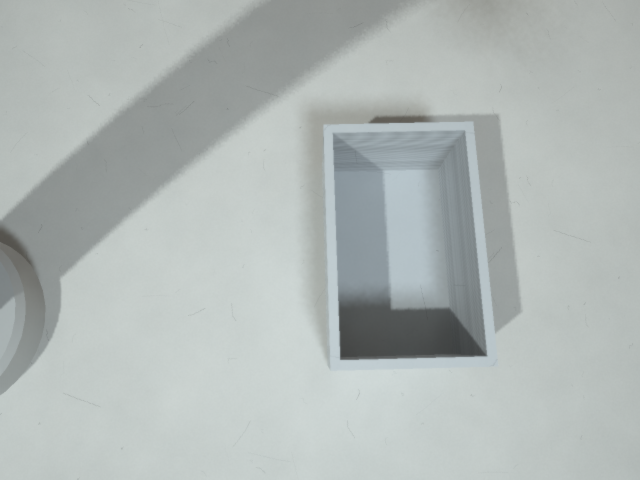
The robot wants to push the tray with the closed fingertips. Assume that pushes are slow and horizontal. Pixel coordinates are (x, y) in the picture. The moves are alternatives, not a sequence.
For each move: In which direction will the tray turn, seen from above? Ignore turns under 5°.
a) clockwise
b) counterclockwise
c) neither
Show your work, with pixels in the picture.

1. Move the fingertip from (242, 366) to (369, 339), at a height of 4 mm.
Center of mass: (394, 252)
Looking along the push, its line passes 38 mm right of the center of mass.
Pushing on the right turns it counterclockwise.
Answer: b

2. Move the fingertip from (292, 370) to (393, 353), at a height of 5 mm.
Center of mass: (394, 252)
Looking along the push, its line passes 47 mm right of the center of mass.
Pushing on the right turns it counterclockwise.
Answer: b

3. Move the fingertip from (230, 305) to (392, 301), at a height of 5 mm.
Center of mass: (394, 252)
Looking along the push, its line passes 22 mm right of the center of mass.
Pushing on the right turns it counterclockwise.
Answer: b

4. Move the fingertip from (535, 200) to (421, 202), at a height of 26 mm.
Center of mass: (394, 252)
Looking along the push, its line passes 23 mm right of the center of mass.
Pushing on the right turns it counterclockwise.
Answer: b
